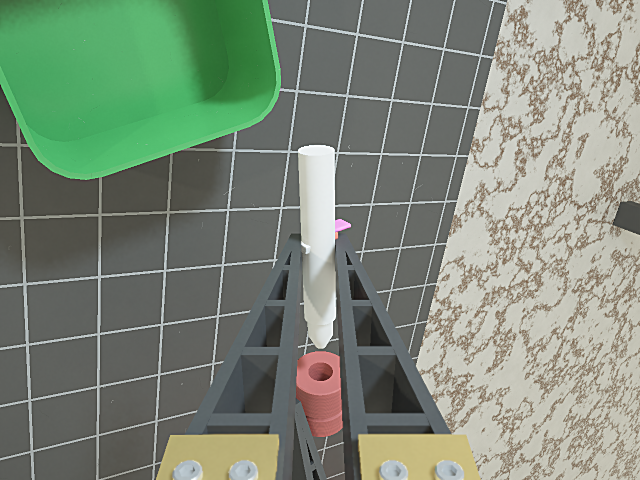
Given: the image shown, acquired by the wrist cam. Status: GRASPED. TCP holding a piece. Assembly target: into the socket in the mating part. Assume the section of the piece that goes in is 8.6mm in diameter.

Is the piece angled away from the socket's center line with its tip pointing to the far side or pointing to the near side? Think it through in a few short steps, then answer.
If it were straight, the piece would be seen about 45° from end-on
It's seen about 53° from end-on
Its rear end leans 53 - 45 = 8° to the far side, so its tip points to the near side
So: near side
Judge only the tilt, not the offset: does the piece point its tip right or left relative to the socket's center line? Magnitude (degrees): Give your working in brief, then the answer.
Tip at [320, 345]
50 mm back along its center line: [317, 212]
If it were straight, that would be at [321, 224]
The difference has a component of 3.5 px left
At about 3.32 px/mm, that's 3.5 / 3.32 = 1.1 mm
Its rear end leans asin(1.1 / 50) = 1° that way, so its tip points right
So: right, 1°
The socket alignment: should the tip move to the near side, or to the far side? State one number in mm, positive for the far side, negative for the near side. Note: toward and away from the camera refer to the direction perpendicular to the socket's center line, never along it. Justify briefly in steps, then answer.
Tip at [320, 345], socket at [320, 371]
Gap along the axis ≈ 15.0 mm
Pushed straight in, it lands at [320, 375]
Its miss has a component of 3.7 px to the near side
Scale that way ≈ 2.1 px/mm
Offset = 3.7 / 2.1 = 1.8 mm
So: 1.8
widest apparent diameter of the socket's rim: 25 px
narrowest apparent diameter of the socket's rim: 19 px
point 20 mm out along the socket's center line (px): [320, 331]
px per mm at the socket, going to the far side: 2.1
